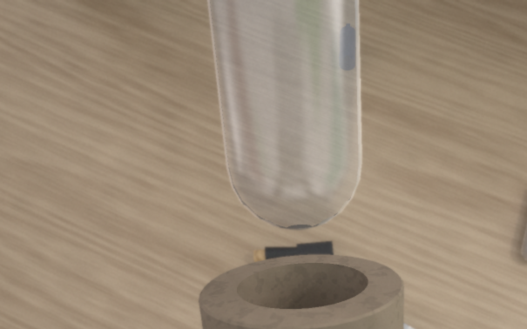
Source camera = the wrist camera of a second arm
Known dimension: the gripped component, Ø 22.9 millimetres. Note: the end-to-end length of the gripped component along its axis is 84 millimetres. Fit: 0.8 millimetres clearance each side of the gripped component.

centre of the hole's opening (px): (303,282)
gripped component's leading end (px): (299,227)
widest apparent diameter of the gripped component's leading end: 25 px
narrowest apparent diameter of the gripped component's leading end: 6 px
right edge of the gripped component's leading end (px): (312,226)
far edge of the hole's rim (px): (302,263)
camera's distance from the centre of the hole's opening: 8.1 cm
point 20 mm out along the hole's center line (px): (296,175)
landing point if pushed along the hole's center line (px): (303,283)

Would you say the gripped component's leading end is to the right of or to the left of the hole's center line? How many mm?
0.0 mm

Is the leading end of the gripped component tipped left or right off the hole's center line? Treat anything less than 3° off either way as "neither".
neither
